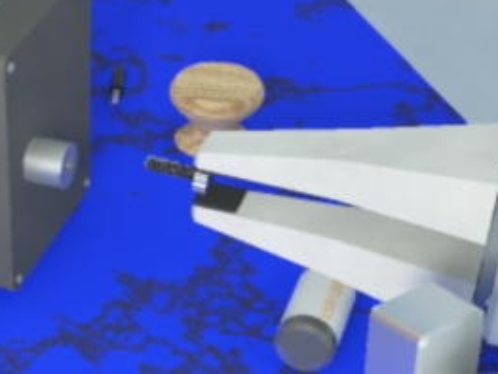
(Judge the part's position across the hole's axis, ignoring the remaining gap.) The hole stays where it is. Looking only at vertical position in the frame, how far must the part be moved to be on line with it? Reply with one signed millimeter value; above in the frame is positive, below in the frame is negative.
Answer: -7.5 mm

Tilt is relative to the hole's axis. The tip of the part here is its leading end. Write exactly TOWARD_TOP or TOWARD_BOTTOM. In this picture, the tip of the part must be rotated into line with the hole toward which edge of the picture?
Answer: TOWARD_BOTTOM

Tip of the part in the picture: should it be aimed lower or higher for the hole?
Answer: lower
